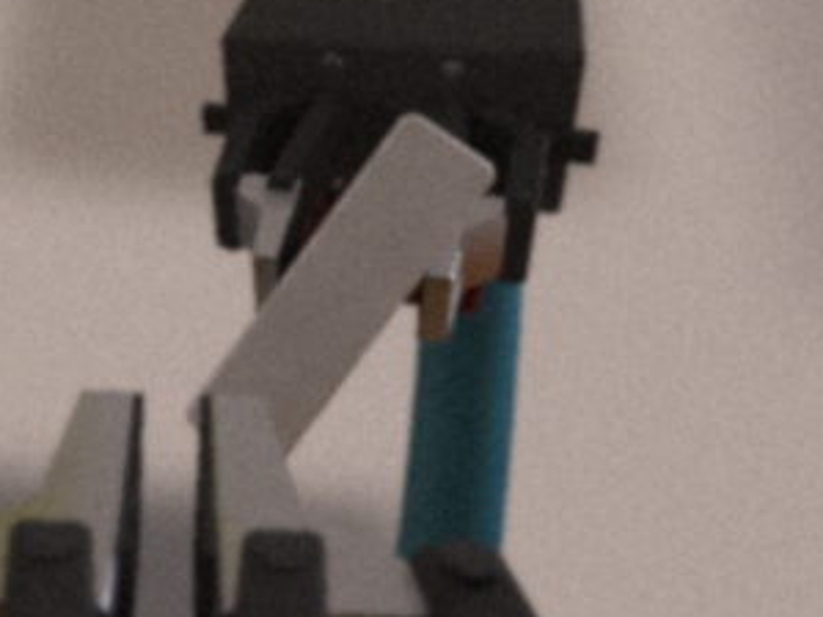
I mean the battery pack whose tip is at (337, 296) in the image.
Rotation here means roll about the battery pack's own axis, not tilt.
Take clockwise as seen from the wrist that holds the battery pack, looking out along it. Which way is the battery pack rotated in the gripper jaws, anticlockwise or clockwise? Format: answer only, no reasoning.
Anticlockwise
